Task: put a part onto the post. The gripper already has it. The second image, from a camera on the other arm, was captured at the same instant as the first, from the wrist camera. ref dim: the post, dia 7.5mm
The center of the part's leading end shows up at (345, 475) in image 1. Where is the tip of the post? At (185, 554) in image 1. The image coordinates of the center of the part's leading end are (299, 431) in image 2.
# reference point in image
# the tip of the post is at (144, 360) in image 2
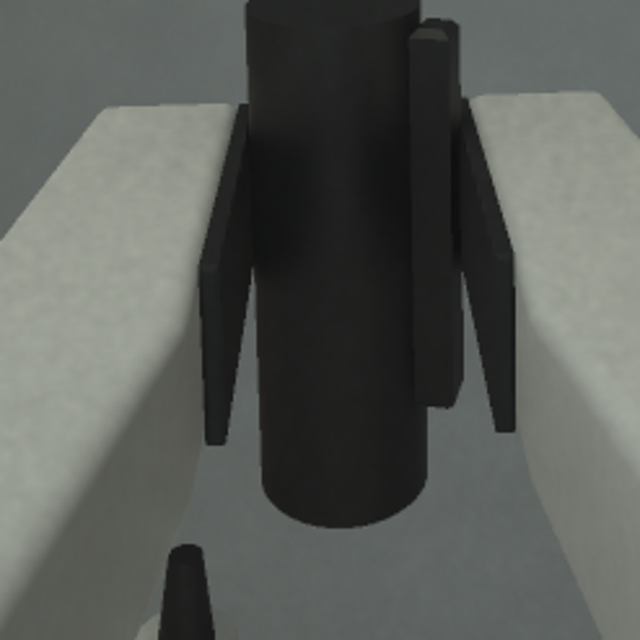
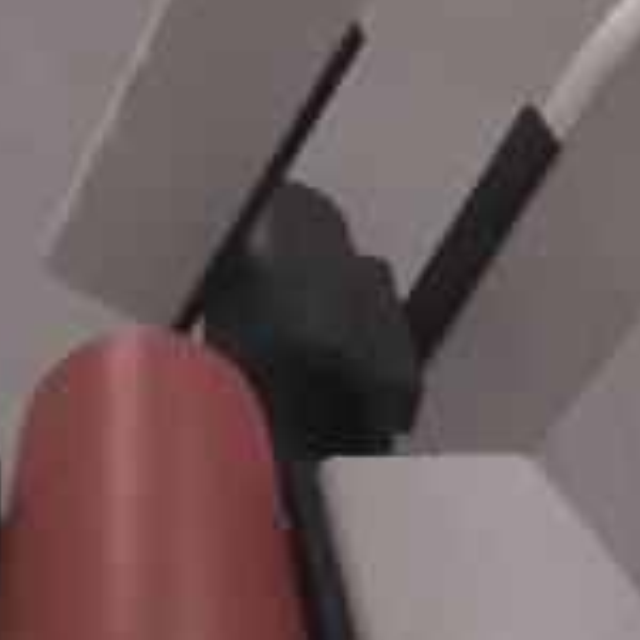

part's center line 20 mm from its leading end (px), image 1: (337, 187)
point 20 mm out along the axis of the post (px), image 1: (182, 253)
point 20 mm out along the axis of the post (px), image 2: (144, 270)
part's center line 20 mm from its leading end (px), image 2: (284, 310)
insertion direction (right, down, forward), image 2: [0.01, 0.15, -0.99]
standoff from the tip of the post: 5 mm
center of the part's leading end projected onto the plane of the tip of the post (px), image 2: (305, 458)
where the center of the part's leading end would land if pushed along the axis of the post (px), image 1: (345, 543)

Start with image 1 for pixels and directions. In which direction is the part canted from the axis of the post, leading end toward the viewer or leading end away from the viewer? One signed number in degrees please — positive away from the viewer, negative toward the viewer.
+5

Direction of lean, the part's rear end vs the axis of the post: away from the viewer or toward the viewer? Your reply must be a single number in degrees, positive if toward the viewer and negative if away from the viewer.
+5

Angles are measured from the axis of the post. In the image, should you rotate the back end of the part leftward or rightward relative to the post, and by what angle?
Rightward, 2°

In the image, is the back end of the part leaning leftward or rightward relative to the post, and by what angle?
Leftward, 2°

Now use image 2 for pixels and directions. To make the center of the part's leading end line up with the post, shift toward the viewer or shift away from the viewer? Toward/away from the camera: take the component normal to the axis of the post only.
toward

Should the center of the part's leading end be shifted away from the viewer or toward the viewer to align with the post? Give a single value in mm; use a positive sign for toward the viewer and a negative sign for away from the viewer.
+7
